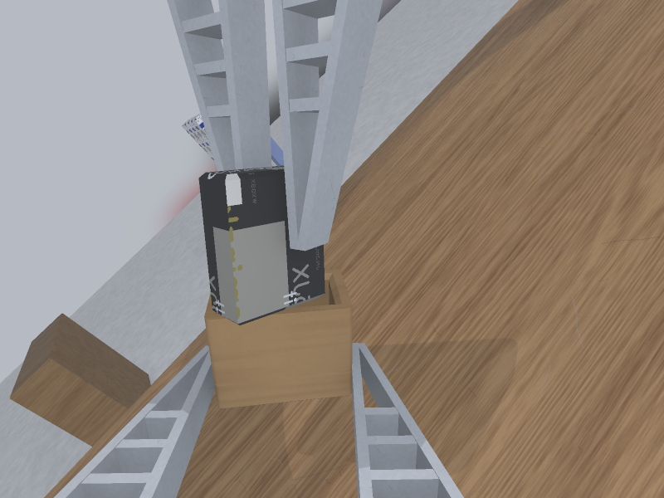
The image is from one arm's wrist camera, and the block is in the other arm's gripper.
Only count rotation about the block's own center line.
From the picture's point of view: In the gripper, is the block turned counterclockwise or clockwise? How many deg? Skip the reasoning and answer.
11° clockwise
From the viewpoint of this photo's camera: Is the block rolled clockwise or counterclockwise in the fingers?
Clockwise
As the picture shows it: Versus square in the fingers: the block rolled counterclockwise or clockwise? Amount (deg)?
11° clockwise
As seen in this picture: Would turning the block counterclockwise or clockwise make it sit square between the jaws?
Counterclockwise
